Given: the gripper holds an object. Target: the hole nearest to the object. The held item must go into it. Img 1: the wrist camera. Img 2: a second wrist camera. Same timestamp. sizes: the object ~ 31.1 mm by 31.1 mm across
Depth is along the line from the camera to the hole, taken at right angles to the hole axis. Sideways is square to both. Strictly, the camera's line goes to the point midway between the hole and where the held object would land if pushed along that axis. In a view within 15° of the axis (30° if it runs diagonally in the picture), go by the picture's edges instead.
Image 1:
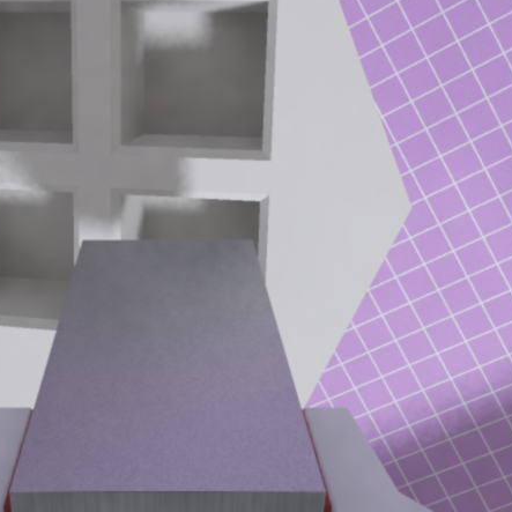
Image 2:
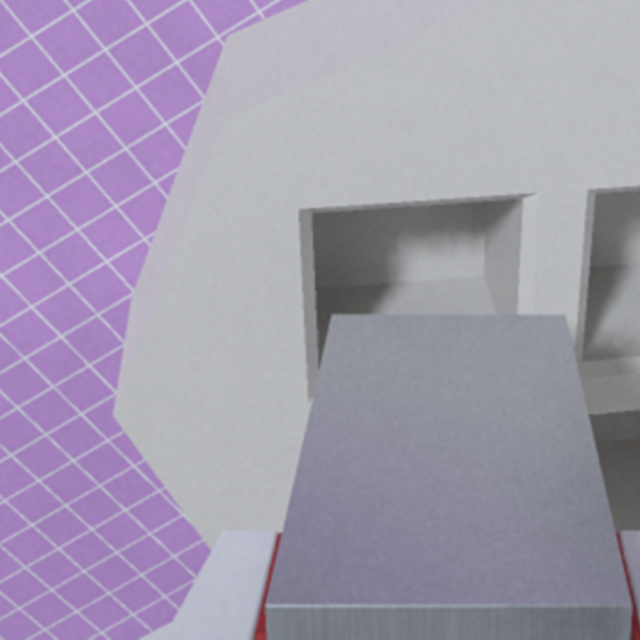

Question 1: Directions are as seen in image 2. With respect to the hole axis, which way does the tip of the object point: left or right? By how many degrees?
7 deg right
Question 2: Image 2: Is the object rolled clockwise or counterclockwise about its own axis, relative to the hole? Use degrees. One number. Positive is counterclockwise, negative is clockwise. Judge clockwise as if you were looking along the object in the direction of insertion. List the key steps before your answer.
Across its tip, its midline runs from (335, 418) to (562, 418)
Matched to the hole, that would run from (335, 418) to (562, 418)
So it's rolled about 0°
Final answer: 0
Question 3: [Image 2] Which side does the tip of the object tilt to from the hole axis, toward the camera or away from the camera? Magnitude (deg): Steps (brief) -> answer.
Tip at (448, 418)
30 mm back along its center line: (448, 560)
If it were straight, that would be at (491, 595)
The difference has a component of 38.7 px toward the camera
At about 6.29 px/mm, that's 38.7 / 6.29 = 6.2 mm
Its back end leans asin(6.2 / 30) = 12° that way, so its tip points away from the camera
Final answer: 12 deg away
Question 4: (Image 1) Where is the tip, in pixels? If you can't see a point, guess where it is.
(167, 312)
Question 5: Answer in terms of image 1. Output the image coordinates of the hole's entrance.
(186, 267)
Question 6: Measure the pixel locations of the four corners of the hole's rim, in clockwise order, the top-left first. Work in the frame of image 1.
(118, 196), (260, 202), (254, 339), (118, 328)
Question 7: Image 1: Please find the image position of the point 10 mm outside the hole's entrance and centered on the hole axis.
(180, 281)
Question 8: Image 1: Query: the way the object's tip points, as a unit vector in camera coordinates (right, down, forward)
[0.00, -0.35, 0.94]
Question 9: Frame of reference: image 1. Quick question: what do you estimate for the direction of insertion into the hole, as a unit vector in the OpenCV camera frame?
[0.16, -0.17, 0.97]
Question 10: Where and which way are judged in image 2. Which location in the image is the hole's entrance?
(420, 301)
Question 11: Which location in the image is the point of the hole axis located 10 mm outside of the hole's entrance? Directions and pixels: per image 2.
(429, 339)
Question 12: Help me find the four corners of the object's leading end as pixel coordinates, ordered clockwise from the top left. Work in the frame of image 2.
(331, 314), (565, 314), (559, 517), (338, 517)
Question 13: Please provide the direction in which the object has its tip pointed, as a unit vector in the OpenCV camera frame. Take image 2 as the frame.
[0.00, -0.27, 0.96]
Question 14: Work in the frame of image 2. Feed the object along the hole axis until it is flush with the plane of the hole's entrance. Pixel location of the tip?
(420, 301)
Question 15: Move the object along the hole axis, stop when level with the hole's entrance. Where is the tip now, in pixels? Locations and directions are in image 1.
(186, 267)
